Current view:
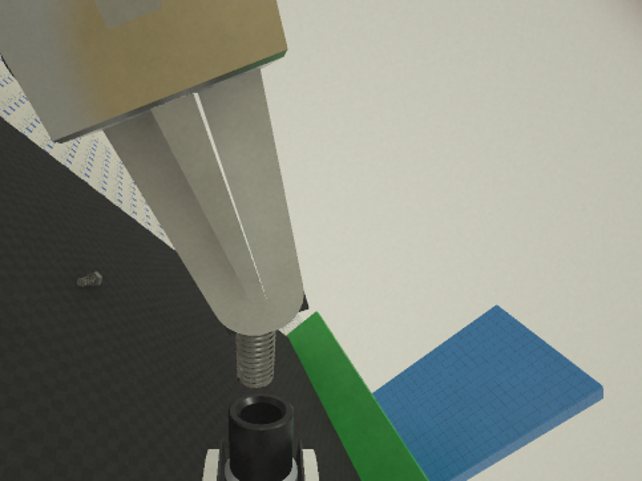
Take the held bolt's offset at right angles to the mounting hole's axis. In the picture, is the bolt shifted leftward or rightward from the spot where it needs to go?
It's shifted leftward.
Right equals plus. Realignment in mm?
1.5 mm
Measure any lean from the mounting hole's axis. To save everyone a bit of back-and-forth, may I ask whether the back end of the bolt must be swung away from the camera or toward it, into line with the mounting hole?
Away
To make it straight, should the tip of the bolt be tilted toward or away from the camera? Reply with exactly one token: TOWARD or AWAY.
TOWARD
